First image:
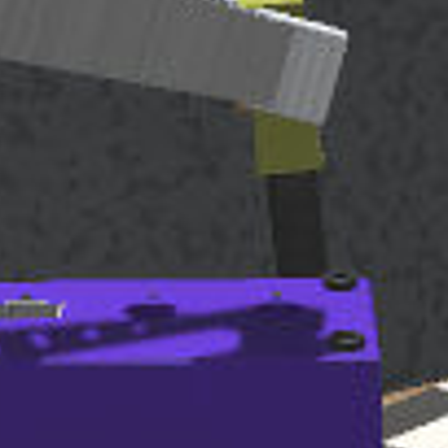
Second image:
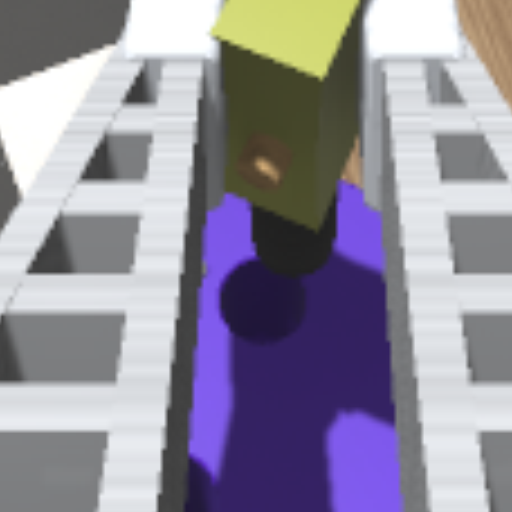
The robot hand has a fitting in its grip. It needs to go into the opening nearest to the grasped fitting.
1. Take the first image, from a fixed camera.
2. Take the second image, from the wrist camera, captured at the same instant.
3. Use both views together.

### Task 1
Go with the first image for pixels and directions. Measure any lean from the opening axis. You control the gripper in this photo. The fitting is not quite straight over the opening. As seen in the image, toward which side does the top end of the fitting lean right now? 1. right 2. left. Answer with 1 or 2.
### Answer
2
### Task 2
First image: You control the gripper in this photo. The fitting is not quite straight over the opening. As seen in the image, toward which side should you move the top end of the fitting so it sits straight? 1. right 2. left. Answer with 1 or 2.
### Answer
1
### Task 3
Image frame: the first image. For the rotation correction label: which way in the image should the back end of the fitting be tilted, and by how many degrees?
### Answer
Right, 6°
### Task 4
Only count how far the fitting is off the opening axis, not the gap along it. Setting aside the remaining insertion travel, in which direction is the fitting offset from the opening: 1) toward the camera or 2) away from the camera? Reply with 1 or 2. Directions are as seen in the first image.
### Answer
1
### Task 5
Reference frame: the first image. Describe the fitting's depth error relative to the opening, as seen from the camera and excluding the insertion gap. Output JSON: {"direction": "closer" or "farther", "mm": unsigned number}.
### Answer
{"direction": "closer", "mm": 2}
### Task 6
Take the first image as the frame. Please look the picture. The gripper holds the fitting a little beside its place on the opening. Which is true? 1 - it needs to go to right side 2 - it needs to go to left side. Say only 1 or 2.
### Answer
2
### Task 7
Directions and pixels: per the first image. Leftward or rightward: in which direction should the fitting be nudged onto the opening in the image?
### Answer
Leftward
